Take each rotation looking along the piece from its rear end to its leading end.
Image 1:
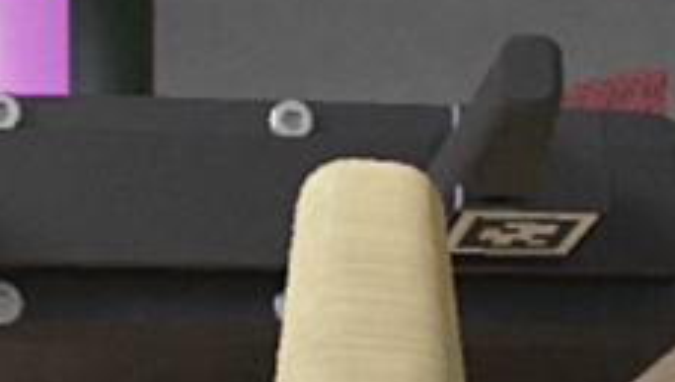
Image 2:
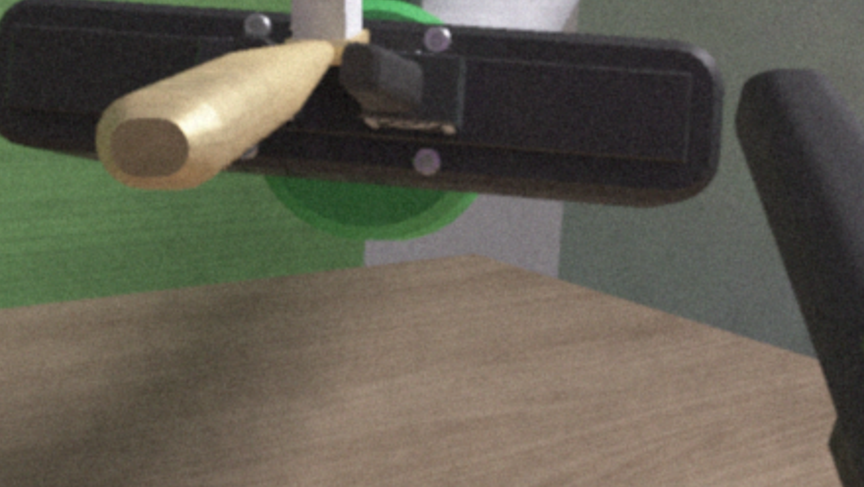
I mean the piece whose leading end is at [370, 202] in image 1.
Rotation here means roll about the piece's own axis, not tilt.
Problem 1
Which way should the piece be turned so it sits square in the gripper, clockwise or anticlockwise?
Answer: anticlockwise
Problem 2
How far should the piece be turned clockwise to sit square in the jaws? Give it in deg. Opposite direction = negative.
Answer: -5
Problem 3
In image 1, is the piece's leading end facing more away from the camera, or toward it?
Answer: away
